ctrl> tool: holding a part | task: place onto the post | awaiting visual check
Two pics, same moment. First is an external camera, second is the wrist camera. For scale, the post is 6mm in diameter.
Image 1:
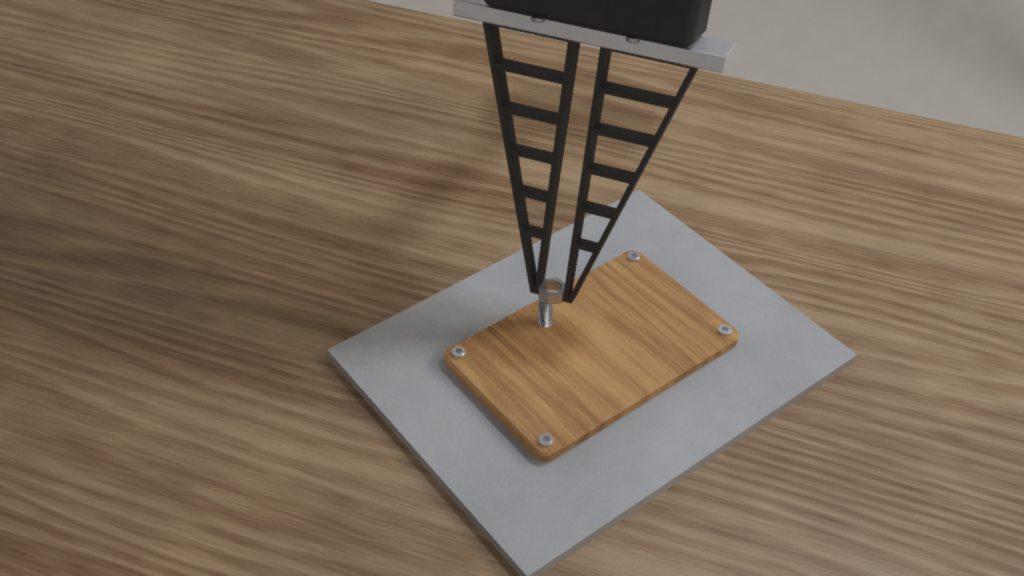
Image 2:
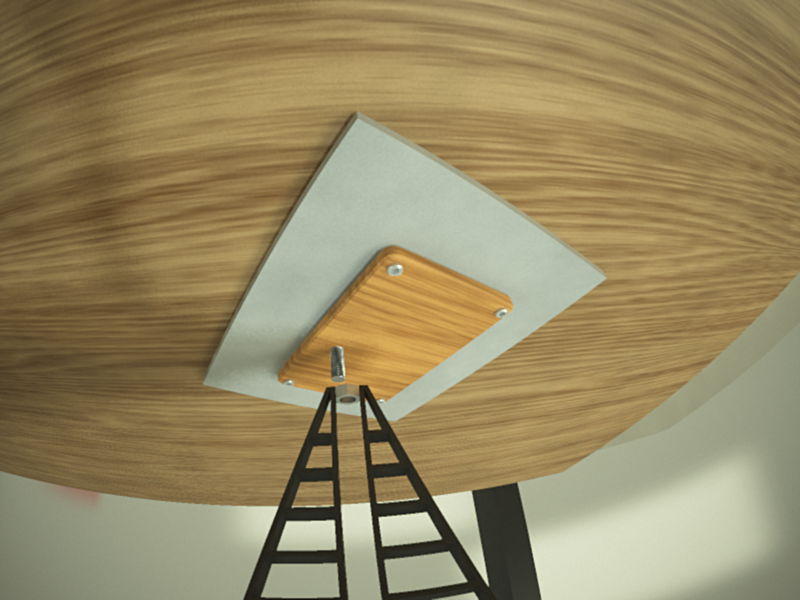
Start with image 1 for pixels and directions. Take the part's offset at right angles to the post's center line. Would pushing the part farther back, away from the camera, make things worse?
No
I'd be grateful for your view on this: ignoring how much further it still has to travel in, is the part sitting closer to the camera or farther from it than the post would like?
closer
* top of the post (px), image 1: [546, 296]
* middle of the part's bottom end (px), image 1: [552, 295]
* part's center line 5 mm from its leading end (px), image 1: [553, 286]
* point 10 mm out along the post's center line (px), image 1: [546, 278]
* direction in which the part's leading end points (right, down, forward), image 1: [-0.01, 0.72, 0.69]
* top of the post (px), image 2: [338, 379]
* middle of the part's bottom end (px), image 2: [347, 388]
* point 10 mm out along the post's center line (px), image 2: [339, 401]
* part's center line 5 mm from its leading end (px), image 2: [347, 399]
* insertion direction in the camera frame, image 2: [-0.12, -0.78, 0.61]
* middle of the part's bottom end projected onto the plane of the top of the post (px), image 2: [346, 381]
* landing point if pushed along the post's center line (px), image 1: [552, 302]
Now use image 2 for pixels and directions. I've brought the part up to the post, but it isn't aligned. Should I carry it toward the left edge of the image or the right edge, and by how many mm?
The left edge, 4 mm
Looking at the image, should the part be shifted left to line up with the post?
Yes
